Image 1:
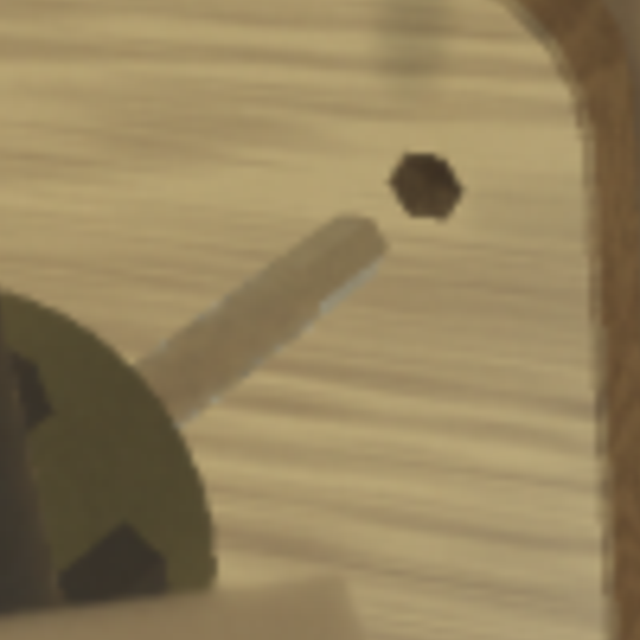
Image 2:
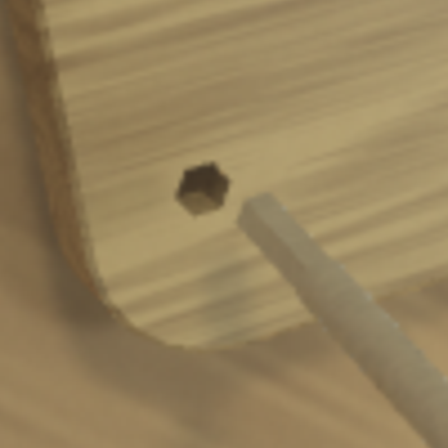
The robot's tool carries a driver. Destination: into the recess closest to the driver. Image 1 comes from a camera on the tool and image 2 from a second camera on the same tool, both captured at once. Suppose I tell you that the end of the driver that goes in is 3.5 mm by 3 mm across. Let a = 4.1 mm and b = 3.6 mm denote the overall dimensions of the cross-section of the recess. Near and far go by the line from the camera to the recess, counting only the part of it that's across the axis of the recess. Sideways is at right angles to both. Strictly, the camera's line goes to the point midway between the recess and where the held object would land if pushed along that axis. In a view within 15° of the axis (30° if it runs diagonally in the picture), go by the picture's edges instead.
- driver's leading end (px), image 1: (357, 243)
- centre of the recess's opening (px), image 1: (425, 186)
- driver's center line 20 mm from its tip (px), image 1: (206, 358)
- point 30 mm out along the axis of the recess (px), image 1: (220, 463)
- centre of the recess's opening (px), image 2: (203, 189)
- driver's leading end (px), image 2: (258, 213)
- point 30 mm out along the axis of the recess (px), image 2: (377, 337)
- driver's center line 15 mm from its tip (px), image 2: (354, 320)
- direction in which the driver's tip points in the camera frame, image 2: [-0.54, -0.41, 0.73]
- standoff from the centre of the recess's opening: 7 mm
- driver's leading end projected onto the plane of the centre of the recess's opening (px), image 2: (221, 182)
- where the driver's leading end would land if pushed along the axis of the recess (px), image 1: (401, 185)

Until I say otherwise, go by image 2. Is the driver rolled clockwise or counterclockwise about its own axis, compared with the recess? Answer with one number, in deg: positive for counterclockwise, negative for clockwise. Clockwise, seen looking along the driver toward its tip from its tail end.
0

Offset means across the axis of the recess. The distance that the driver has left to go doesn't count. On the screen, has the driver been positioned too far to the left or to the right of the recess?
It has been positioned too far to the right.

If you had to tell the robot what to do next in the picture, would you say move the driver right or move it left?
I'd say move it left.

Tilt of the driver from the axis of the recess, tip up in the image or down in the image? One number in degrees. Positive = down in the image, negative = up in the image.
-10

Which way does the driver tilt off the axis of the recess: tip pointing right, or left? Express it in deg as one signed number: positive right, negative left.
-2

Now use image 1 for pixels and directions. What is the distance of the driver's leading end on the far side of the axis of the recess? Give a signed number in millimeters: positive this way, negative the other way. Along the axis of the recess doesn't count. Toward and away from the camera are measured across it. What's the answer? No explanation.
+1

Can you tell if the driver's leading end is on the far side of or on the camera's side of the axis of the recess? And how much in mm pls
1 mm to the far side
